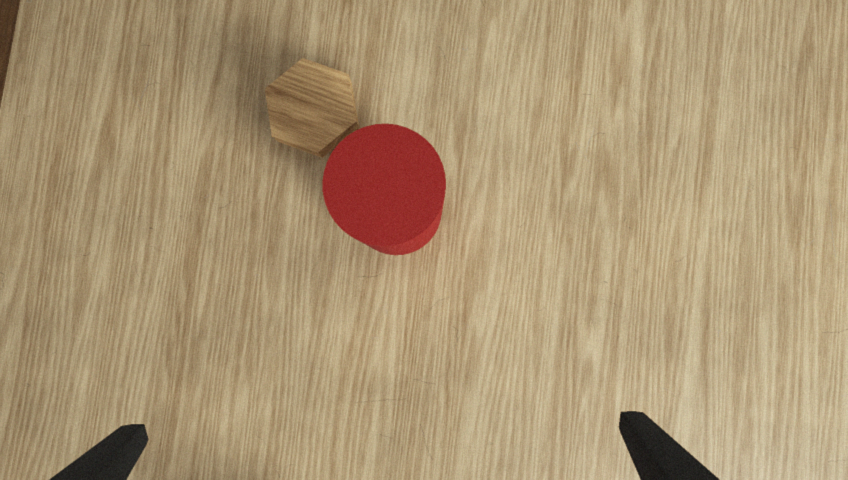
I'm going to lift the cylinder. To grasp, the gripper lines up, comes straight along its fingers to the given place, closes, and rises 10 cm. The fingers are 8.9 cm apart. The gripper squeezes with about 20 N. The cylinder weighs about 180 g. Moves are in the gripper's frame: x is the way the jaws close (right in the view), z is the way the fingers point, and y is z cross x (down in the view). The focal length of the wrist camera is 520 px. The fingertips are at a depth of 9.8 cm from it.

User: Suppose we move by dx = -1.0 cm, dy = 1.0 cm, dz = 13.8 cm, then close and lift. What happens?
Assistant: It slips out as the fingers close.

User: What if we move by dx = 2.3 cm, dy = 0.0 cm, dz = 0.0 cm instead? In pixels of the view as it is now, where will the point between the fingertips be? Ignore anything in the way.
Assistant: (504, 422)

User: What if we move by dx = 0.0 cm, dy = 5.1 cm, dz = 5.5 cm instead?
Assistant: (404, 437)

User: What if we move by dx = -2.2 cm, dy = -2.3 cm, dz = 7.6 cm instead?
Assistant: (324, 198)
